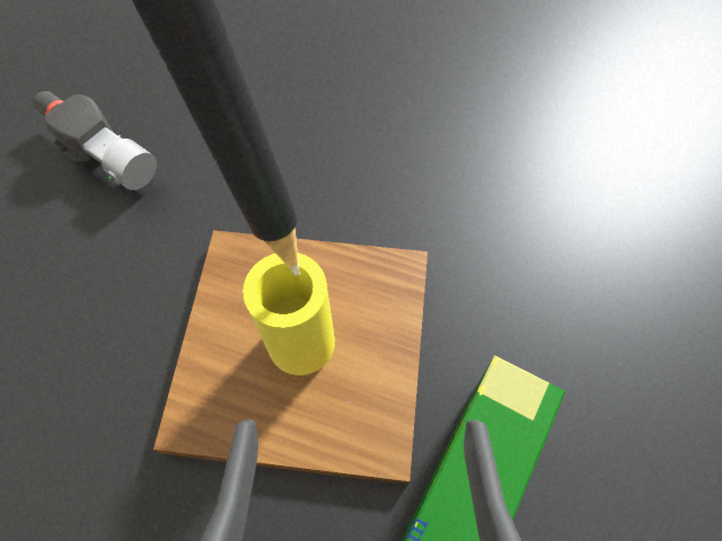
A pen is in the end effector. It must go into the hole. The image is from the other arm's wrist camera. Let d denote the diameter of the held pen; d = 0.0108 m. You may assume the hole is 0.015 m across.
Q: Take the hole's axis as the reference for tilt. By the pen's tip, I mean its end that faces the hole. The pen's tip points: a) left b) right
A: b
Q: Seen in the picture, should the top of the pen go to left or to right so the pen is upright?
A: right
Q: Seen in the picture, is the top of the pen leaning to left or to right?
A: left
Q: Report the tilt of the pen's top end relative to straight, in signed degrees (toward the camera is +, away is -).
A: -6°
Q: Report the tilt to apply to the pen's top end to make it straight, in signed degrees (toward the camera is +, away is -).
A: +6°
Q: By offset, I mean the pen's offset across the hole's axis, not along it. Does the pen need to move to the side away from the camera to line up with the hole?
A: No
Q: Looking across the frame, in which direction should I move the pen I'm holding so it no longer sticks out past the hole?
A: To the left.
